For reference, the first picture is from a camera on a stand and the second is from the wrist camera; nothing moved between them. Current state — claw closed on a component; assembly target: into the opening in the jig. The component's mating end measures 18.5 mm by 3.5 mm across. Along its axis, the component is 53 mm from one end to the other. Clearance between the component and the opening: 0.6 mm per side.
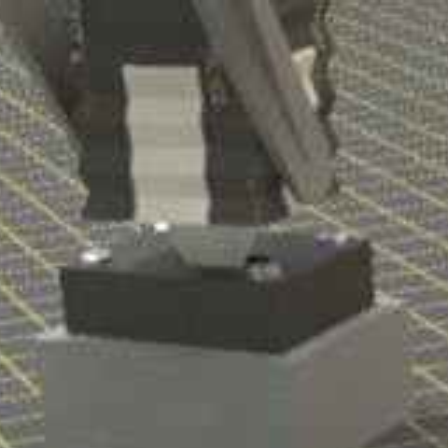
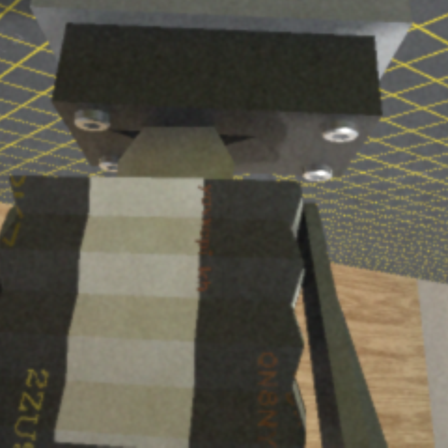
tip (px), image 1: (216, 264)
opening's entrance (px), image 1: (232, 257)
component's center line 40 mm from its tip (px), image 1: (202, 53)
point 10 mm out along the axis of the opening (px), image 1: (227, 206)
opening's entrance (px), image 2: (183, 138)
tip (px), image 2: (180, 128)
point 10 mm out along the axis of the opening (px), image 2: (179, 198)
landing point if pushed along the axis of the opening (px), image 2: (180, 127)
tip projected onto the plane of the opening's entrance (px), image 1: (217, 265)
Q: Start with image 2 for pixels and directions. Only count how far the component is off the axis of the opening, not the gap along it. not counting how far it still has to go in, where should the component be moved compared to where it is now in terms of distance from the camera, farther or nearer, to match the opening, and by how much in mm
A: farther, 6 mm
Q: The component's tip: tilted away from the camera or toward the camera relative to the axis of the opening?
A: toward
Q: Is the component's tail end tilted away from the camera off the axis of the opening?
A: yes
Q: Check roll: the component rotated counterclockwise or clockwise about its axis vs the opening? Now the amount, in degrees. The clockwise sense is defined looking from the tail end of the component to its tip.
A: counterclockwise, 7°
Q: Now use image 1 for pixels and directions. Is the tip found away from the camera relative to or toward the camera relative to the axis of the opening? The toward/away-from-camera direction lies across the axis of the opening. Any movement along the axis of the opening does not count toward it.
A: toward
